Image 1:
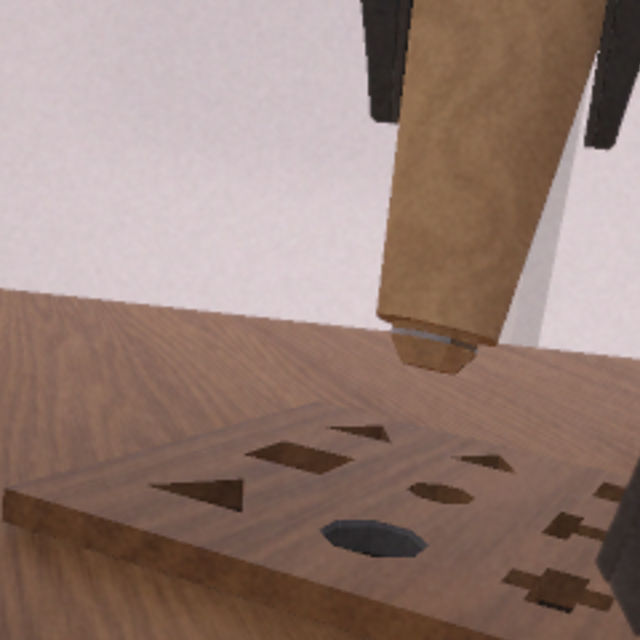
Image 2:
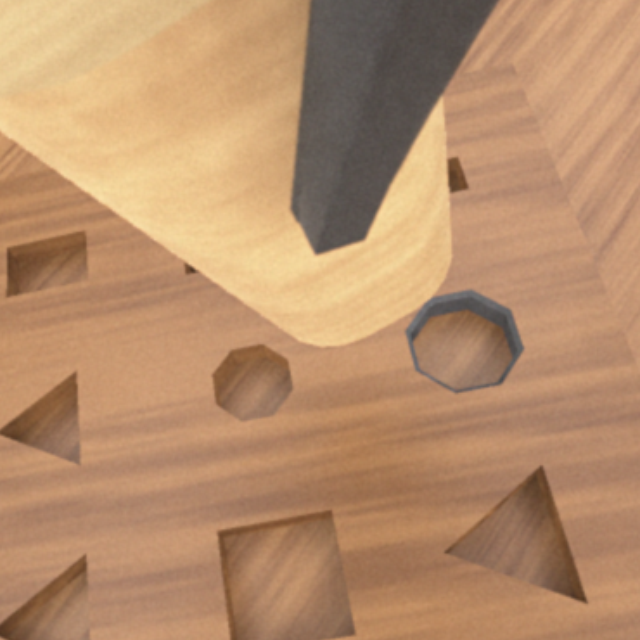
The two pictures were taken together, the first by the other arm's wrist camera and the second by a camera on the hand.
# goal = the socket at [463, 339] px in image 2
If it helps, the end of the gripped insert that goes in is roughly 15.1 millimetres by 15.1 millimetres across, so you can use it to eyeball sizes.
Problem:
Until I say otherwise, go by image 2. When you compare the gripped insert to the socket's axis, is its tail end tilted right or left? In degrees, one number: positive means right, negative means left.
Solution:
-11
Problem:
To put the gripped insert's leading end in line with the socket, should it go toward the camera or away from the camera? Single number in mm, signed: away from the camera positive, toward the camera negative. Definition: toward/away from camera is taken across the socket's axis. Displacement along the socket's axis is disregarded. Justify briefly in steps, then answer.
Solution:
Image 2: lower end at (363, 280), socket at (463, 339)
Image 1: lower end at (428, 368), socket at (374, 537)
Let g be the gap along the axis, d the offset away from image 2's camera, and s the offset to the right in image 2
s ≈ -14.6 mm
In image 2 it looks 5.6 mm out along the axis: 0.42 g + 0.9 d + 0.12 s = 5.6
In image 1 it looks 30.7 mm out along the axis: 0.94 g - 0.2 d - 0.27 s = 30.7
Solving: g = 27.5 mm, d = -4.7 mm
Final answer: 4.7
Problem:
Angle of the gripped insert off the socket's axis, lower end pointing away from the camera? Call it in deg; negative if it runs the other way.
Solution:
4
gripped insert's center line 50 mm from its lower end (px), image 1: (493, 87)
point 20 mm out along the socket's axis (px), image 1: (392, 422)
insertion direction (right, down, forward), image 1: [-0.16, 0.96, 0.24]
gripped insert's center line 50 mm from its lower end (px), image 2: (210, 12)
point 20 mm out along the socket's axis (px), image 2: (473, 279)
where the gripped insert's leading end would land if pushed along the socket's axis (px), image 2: (370, 361)
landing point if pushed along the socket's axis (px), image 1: (404, 515)
